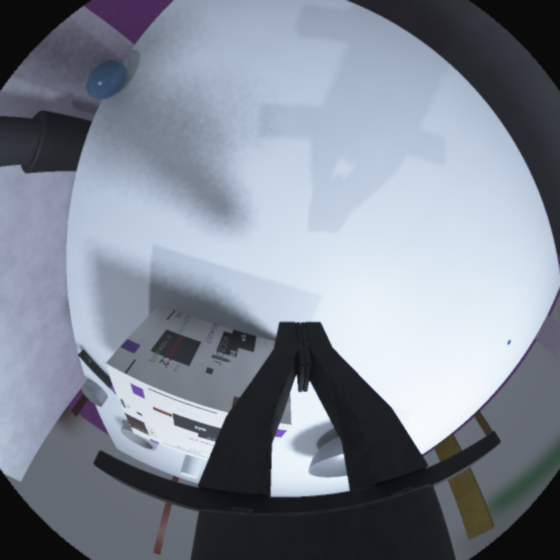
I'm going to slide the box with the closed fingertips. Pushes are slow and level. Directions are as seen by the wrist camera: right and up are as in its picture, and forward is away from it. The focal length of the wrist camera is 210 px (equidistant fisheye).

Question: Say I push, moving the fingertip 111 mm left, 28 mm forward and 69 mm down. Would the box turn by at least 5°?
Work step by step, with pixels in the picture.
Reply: The push goes from (299, 335) to (157, 398).
In the picture, it goes mostly left.
The center of mass is at (202, 397). Projected to the push's height, it's at (194, 421).
The push's line passes above the center of mass.
Pushing left, above the center of mass, turns it counterclockwise.
Answer: Yes.
